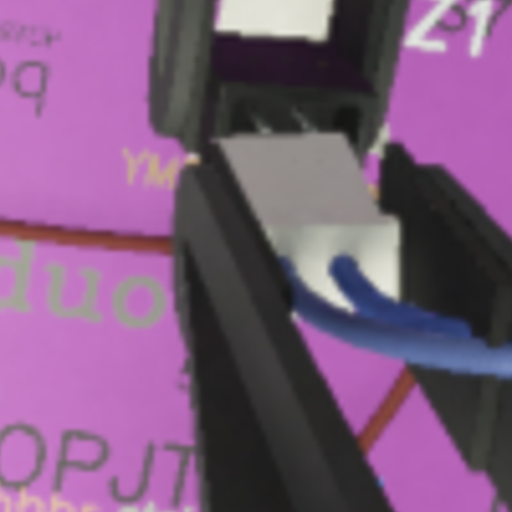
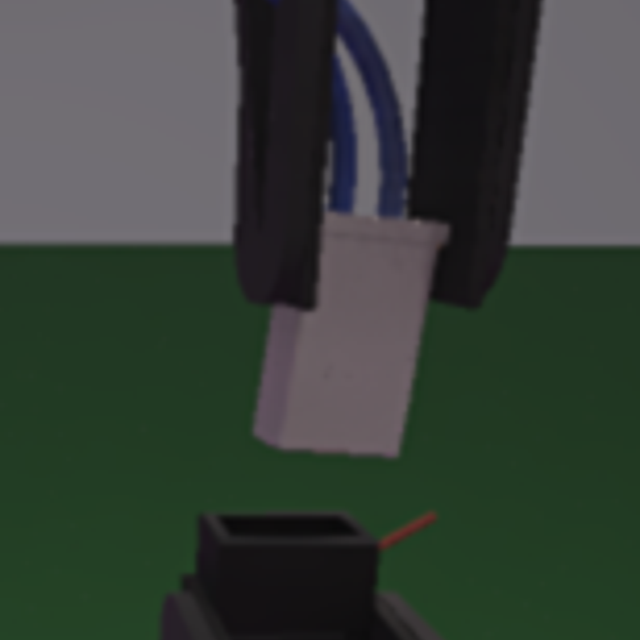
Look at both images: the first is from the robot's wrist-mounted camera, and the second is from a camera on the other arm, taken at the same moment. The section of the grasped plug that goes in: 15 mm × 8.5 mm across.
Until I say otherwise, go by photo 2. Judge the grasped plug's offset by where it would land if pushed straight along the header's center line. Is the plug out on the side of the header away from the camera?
Yes
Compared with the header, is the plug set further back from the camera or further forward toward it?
Further back
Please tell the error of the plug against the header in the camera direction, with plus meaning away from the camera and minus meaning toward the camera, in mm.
+2 mm
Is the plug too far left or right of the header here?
right
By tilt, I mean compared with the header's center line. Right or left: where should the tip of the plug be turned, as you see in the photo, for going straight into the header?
right
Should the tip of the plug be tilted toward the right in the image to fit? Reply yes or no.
yes
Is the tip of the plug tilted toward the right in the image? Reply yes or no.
no
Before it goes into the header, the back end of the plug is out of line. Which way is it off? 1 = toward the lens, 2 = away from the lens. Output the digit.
2
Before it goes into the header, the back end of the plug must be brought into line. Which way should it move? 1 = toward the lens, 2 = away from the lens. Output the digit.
1
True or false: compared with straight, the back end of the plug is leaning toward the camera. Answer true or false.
false
